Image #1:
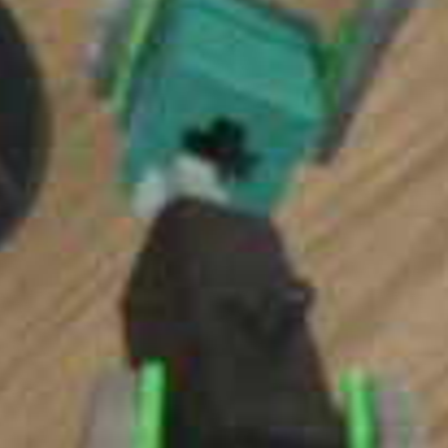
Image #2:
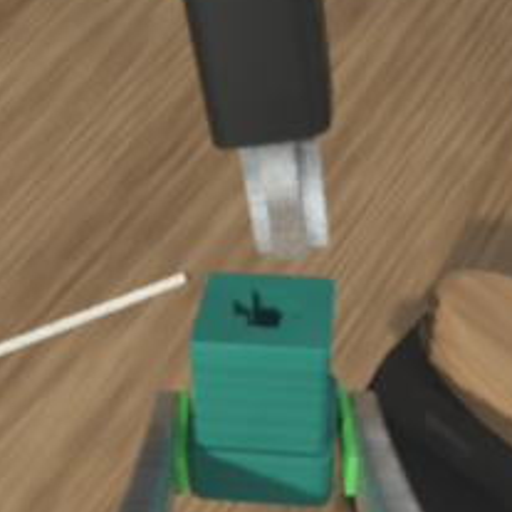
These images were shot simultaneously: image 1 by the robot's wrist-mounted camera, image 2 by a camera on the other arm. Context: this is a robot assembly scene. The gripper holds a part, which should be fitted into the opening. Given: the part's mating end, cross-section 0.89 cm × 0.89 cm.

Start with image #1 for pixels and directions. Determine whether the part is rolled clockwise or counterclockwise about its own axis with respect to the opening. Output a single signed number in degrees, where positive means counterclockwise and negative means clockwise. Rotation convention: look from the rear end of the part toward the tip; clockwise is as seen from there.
1.1
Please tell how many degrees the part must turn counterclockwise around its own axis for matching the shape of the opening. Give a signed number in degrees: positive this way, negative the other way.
-1.1
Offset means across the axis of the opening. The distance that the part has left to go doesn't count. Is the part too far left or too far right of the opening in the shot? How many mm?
Left, 3.9 mm
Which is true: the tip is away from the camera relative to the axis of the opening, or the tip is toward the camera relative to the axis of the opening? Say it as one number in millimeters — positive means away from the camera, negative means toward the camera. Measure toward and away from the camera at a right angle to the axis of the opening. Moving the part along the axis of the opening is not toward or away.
0.5
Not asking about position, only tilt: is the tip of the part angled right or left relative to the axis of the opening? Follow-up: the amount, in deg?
8.9° left
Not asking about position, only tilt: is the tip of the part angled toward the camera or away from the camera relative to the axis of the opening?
Toward
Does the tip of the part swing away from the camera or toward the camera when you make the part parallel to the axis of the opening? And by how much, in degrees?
3.1° away
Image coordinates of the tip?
x=180, y=192
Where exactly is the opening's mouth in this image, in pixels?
x=217, y=156
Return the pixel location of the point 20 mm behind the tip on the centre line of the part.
x=203, y=292
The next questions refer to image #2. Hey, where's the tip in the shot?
x=294, y=242
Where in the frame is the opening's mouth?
x=265, y=307
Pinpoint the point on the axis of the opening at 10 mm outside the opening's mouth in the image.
x=265, y=240
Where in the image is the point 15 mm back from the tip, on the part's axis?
x=276, y=127
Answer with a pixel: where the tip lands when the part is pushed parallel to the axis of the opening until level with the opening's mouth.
x=292, y=302
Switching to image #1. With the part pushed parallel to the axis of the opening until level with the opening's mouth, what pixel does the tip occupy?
x=183, y=157
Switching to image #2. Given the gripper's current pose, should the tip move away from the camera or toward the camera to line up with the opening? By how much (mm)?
1.5 mm toward
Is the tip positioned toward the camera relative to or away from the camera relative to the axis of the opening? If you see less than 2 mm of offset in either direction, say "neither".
neither
